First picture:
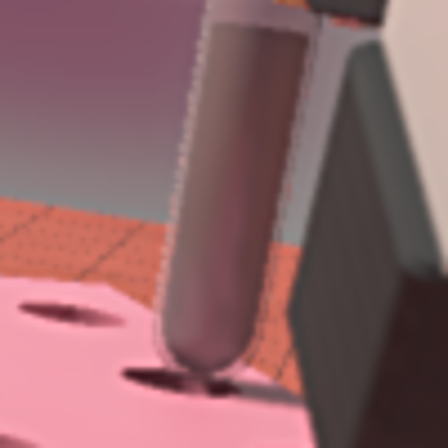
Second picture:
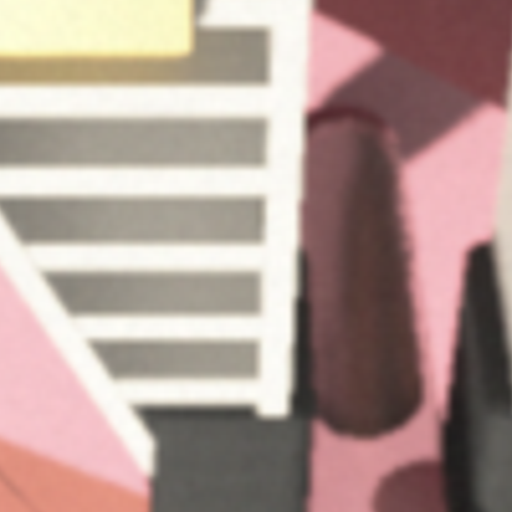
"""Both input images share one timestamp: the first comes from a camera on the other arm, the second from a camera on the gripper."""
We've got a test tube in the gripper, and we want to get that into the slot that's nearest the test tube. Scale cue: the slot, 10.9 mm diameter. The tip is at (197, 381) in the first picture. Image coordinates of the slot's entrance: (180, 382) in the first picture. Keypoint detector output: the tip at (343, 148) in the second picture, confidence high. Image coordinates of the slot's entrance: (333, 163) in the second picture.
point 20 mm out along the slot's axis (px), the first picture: (221, 155)
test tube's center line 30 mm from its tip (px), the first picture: (259, 37)
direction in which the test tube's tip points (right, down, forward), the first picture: [-0.12, 0.95, 0.28]
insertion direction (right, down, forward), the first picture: [-0.12, 0.95, 0.28]
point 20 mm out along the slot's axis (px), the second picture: (346, 315)
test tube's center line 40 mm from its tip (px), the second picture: (375, 486)
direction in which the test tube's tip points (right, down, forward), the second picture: [0.00, -0.73, 0.68]
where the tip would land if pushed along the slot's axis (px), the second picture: (343, 147)
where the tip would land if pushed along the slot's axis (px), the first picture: (197, 383)
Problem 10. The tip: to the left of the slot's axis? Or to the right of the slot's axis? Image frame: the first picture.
right
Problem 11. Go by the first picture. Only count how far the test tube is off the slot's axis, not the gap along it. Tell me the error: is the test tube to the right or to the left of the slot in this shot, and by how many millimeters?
To the right, 1 millimeter
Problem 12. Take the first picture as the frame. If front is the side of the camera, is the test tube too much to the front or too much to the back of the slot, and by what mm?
Too much to the back, 1 mm.
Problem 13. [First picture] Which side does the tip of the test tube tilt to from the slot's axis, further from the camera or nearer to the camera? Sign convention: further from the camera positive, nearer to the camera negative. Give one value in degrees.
0.0
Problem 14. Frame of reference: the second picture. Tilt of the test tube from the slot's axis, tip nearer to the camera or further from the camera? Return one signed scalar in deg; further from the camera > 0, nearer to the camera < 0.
0.0
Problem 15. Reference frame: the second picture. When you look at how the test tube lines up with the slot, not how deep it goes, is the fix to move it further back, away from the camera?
Yes
